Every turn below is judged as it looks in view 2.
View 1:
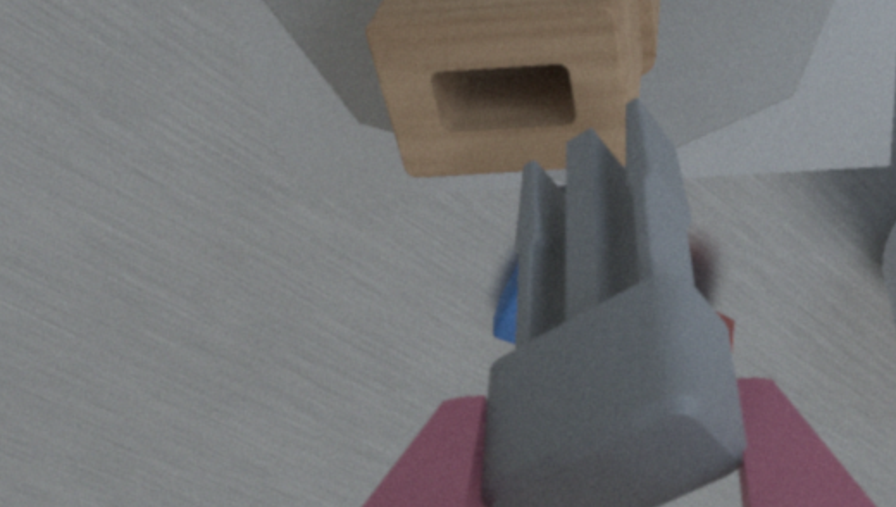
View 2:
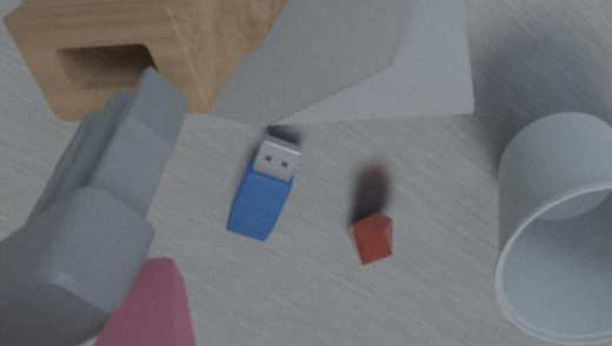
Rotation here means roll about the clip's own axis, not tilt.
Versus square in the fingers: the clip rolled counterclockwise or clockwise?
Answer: Counterclockwise
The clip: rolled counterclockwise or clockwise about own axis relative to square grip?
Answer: Counterclockwise
